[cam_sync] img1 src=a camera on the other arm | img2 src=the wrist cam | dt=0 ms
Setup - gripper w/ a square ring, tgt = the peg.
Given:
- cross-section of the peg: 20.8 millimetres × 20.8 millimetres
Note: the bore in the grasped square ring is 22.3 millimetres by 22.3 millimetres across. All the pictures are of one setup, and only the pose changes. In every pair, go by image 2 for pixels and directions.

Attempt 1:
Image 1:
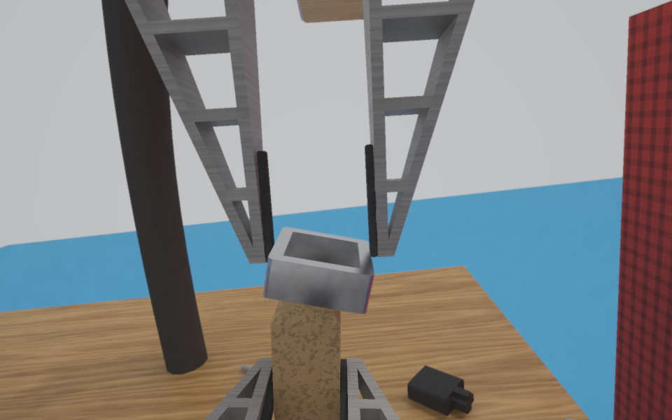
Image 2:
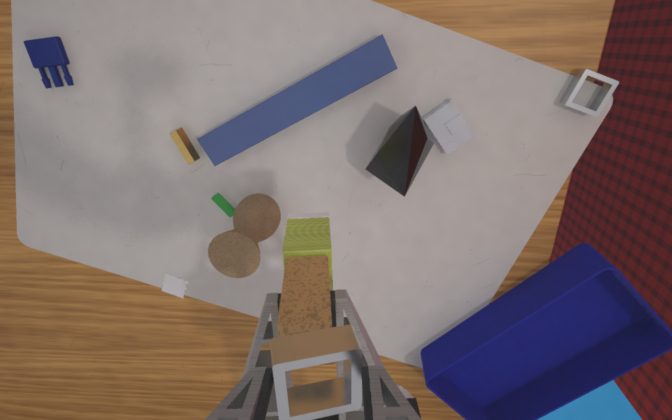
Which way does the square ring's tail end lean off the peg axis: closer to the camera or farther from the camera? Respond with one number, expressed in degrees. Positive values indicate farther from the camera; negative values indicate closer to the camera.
+2
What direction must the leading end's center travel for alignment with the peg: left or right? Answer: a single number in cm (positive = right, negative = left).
-0.3
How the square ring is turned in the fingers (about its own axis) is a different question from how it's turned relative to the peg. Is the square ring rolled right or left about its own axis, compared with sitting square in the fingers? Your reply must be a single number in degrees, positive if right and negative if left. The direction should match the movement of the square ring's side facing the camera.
0
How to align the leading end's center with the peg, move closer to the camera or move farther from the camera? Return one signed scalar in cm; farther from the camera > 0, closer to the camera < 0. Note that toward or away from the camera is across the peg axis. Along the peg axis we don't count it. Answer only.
0.0
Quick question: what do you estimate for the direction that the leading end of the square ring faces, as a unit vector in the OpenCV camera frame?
[-0.22, -0.42, 0.88]

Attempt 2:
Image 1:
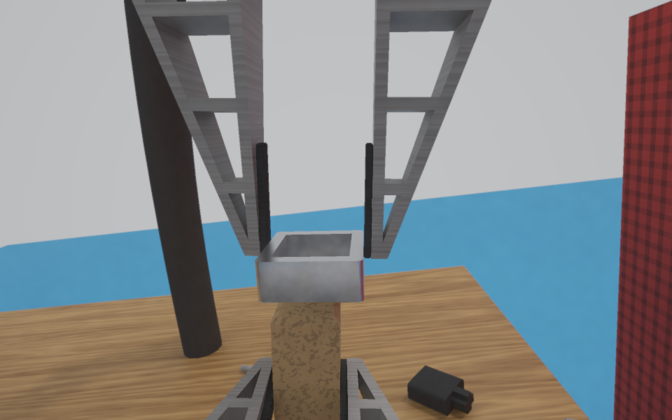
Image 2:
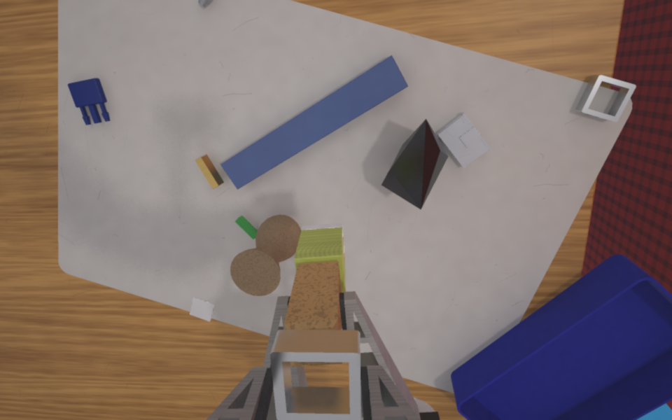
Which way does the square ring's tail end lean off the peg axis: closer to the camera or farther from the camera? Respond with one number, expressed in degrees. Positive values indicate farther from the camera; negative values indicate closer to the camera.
+1
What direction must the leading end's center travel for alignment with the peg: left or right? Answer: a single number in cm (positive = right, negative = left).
-0.3
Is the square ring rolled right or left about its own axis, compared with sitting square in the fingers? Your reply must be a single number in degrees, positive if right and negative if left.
0
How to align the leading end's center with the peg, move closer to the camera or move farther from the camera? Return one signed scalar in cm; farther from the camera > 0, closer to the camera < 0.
-0.1
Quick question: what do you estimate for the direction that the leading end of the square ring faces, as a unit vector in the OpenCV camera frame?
[0.05, -0.33, 0.94]

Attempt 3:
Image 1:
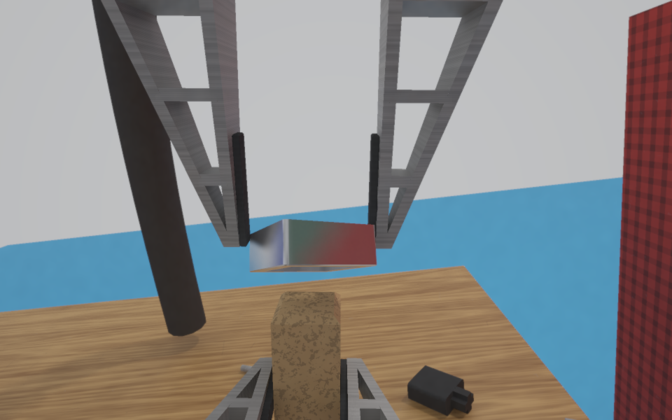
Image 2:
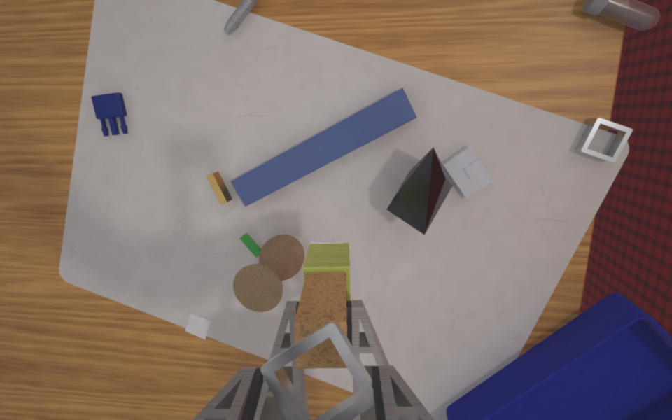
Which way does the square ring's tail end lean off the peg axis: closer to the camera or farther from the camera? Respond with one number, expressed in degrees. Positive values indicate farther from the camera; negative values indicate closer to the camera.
-24
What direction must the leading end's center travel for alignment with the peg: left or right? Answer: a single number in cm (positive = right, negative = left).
-0.2
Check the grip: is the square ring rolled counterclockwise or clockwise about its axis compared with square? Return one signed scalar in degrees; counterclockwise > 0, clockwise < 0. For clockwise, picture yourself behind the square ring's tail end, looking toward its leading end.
+31
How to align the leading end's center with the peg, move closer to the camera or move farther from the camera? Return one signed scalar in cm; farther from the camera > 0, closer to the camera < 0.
-0.3
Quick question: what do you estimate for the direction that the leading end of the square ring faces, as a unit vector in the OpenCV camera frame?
[0.07, 0.18, 0.98]

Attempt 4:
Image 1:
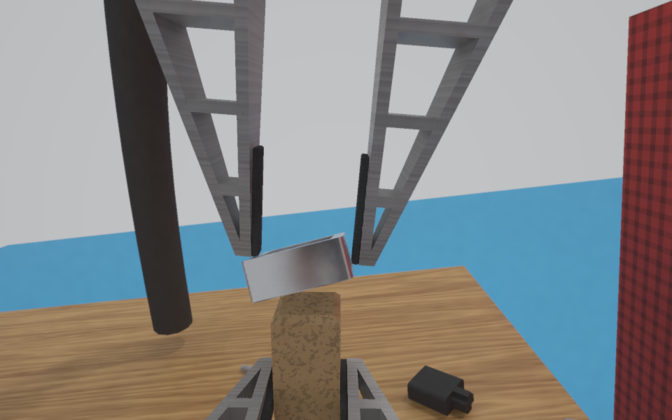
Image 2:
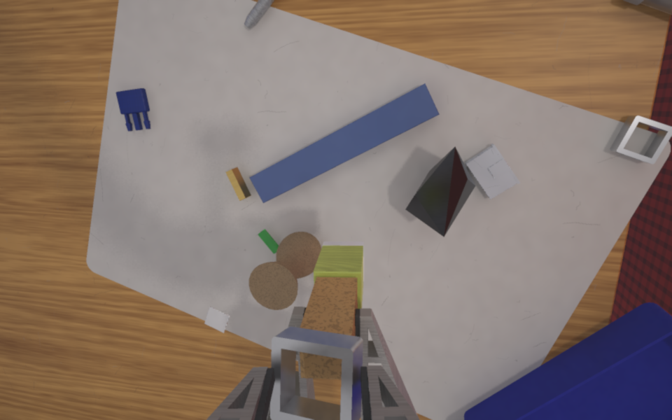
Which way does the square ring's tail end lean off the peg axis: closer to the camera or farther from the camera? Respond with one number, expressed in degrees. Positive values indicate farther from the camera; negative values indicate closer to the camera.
-11
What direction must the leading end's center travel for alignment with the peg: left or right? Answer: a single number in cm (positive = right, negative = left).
0.0
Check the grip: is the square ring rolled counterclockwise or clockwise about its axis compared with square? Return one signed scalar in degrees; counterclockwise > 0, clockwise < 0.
-3
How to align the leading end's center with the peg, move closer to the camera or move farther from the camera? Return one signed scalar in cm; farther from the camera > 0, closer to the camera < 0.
0.0
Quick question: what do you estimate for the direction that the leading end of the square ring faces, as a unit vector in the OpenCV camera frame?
[0.34, -0.02, 0.94]

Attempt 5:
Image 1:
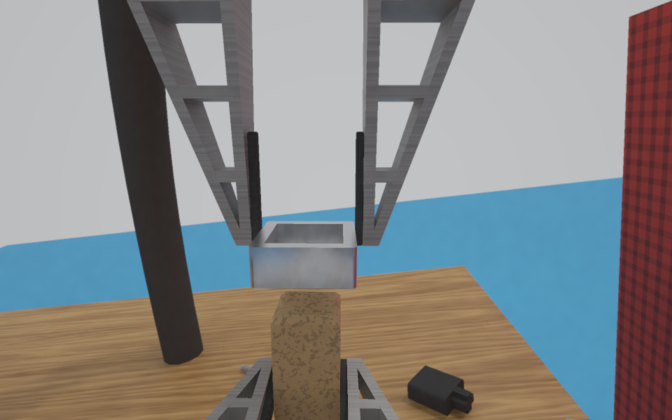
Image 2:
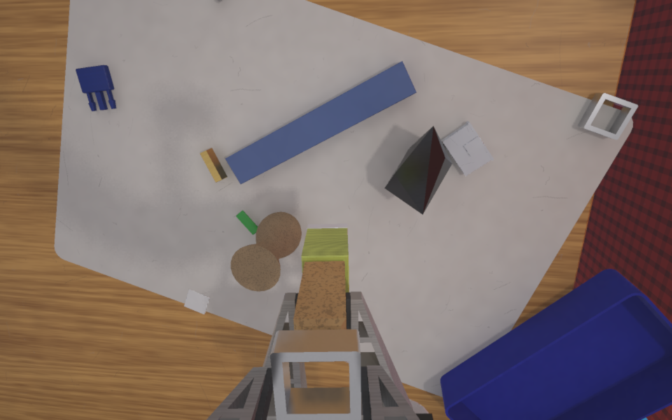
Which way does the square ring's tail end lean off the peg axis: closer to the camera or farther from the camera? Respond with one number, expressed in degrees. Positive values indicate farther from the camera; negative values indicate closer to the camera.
0
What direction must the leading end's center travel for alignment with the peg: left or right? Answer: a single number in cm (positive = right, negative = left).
0.0
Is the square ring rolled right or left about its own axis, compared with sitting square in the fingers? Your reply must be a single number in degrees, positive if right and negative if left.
0
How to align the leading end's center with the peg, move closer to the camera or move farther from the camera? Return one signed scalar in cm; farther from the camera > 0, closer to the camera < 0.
0.0
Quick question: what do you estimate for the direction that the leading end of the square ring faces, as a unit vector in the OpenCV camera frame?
[0.01, -0.32, 0.95]

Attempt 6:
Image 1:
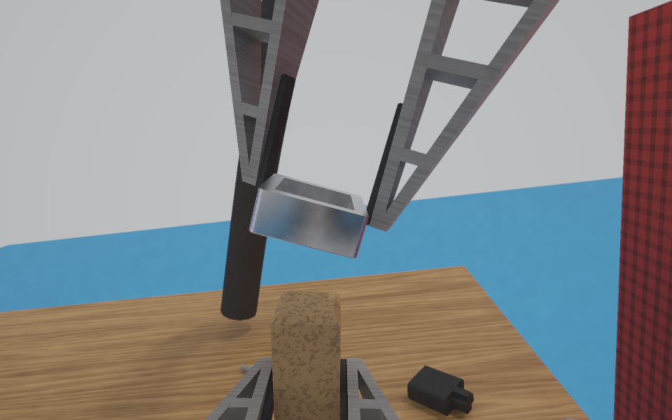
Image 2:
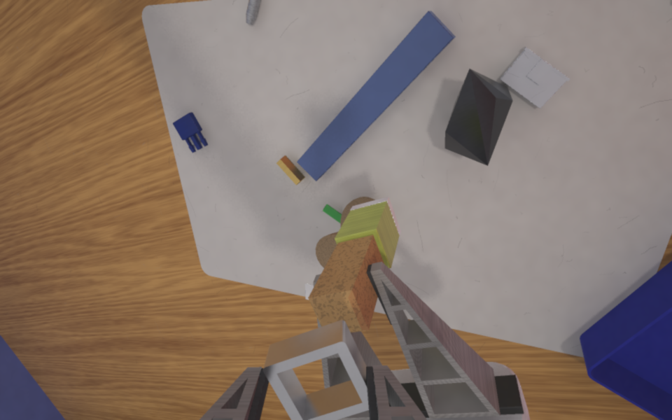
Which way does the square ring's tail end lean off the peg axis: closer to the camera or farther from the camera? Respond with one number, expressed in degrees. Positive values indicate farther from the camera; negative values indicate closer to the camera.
-9
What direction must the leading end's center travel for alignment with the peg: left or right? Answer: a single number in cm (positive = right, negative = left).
-0.1
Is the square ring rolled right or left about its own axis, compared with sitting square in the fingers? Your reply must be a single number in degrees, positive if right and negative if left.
-21
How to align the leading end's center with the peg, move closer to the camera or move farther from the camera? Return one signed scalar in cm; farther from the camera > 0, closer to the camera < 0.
-0.2
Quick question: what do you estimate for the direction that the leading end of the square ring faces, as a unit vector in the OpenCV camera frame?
[0.01, -0.32, 0.95]
